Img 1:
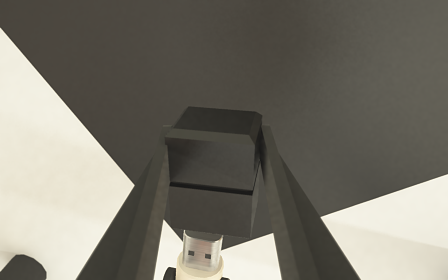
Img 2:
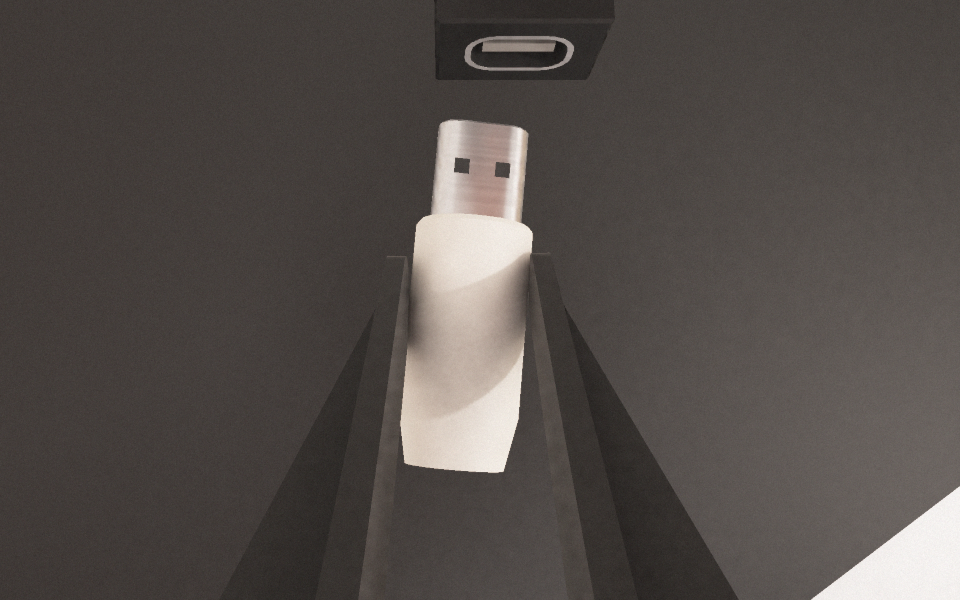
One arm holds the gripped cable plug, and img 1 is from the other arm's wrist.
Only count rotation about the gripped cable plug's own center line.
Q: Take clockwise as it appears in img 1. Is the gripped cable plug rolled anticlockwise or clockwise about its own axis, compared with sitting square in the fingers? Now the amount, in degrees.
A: anticlockwise, 5 degrees
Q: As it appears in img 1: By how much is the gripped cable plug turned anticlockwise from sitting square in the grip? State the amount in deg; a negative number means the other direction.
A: 5
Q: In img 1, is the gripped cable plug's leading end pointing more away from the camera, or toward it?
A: toward
